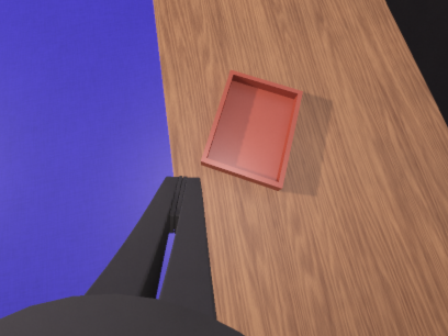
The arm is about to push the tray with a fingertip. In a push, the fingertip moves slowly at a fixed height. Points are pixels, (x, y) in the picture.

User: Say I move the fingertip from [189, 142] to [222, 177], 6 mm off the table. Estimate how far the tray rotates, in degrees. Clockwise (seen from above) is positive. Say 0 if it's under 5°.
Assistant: -26
